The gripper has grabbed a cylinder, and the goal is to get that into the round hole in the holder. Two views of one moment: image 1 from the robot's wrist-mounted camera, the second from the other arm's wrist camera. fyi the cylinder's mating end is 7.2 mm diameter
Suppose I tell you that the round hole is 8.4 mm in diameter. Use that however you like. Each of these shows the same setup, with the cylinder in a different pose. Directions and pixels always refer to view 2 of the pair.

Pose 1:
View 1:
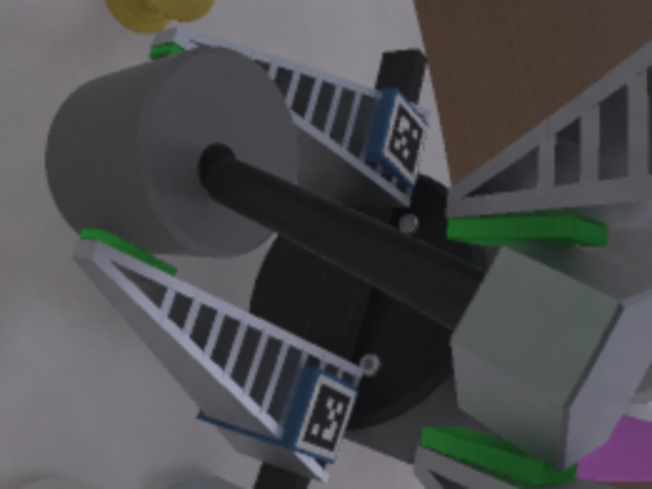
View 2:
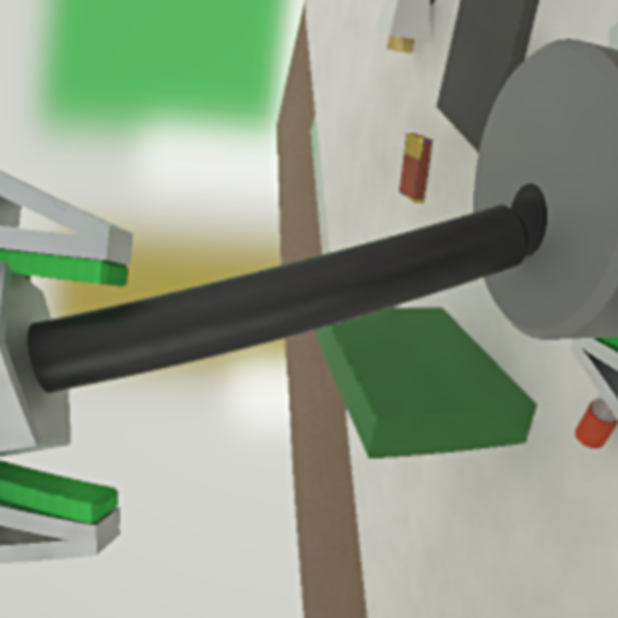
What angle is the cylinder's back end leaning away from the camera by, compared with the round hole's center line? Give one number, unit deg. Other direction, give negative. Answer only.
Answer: -1
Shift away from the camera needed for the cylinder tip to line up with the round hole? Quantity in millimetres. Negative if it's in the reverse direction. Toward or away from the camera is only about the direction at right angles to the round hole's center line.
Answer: -0.1
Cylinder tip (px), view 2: x=516, y=232
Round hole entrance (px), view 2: x=527, y=220
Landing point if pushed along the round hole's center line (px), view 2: x=525, y=233
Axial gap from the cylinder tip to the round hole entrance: 1.2 mm

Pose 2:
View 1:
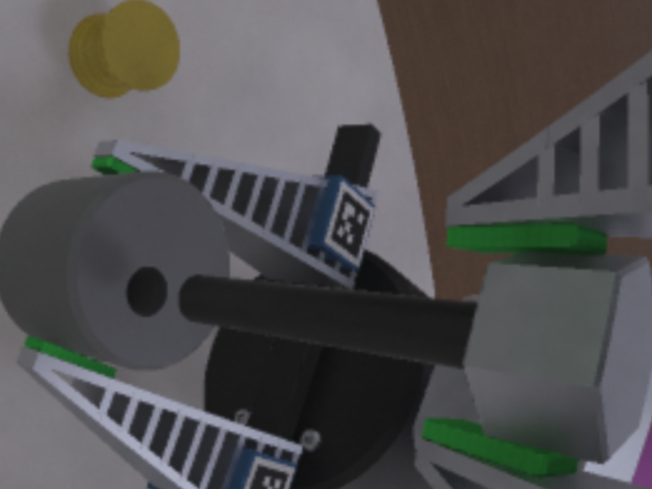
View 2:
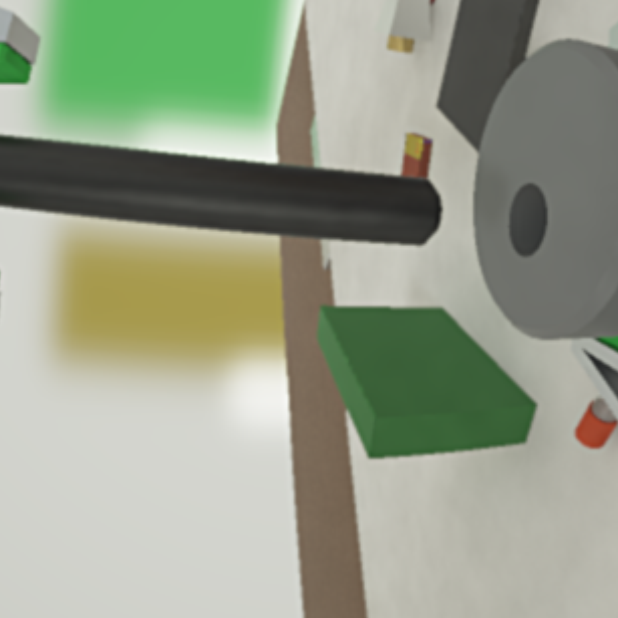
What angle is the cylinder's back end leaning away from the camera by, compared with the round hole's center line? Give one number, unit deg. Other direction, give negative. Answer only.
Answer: 0
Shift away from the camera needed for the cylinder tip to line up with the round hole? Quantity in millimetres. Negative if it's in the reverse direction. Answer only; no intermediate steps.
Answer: 0.0
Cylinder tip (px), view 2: x=433, y=212
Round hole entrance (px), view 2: x=527, y=220
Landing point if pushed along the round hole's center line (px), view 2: x=527, y=220
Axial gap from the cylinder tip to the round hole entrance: 11.6 mm

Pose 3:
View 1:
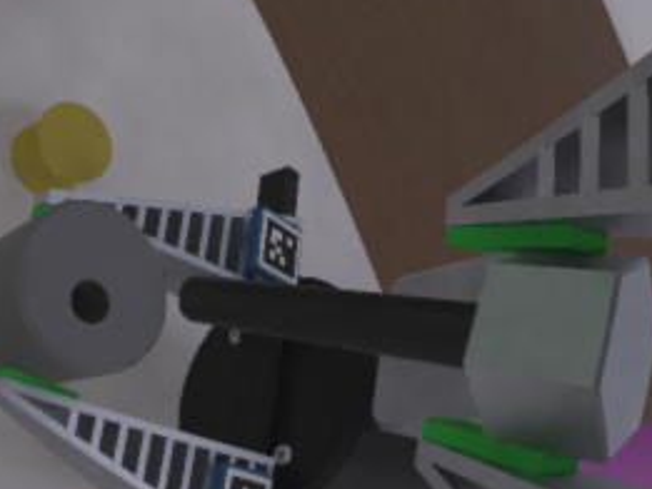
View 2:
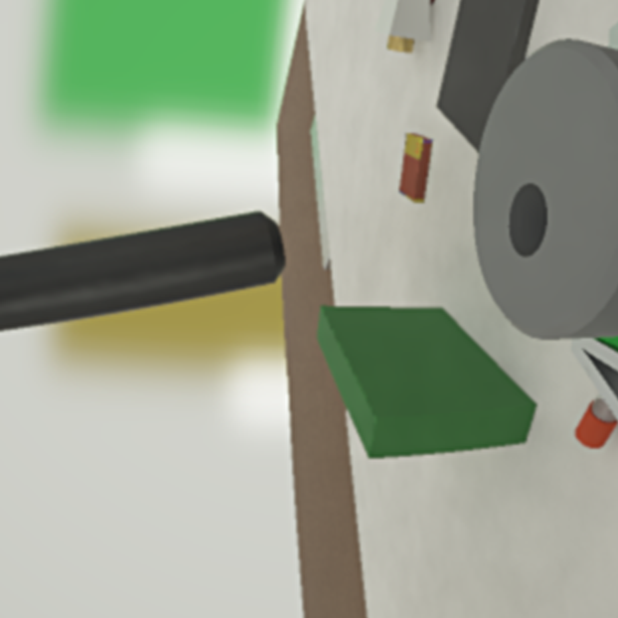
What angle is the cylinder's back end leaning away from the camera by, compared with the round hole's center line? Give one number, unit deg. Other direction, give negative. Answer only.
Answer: -2
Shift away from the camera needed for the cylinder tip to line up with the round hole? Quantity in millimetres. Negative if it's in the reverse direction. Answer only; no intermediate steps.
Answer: 1.4
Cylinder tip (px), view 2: x=279, y=244
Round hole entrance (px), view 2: x=527, y=220
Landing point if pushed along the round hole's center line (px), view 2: x=531, y=259
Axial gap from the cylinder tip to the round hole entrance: 27.7 mm
